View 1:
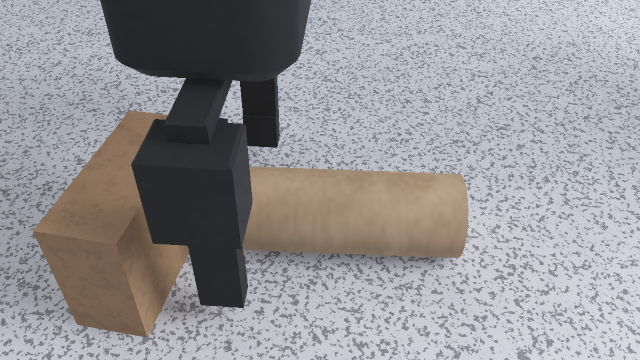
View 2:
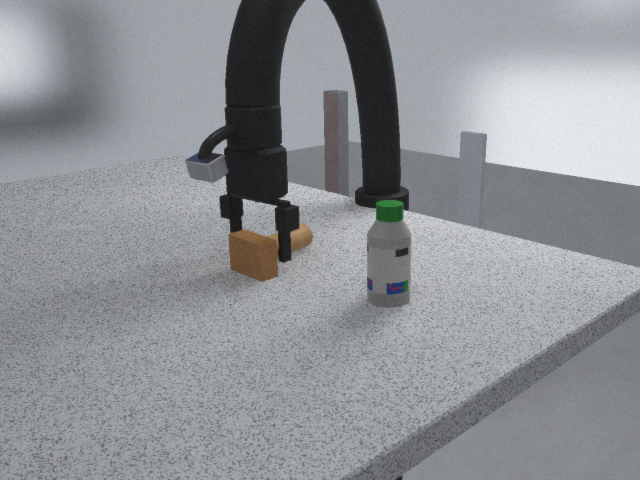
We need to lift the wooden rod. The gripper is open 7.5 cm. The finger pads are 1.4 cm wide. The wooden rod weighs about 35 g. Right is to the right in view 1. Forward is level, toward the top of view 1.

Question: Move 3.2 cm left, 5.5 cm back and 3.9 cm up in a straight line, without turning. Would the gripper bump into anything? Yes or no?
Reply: Yes
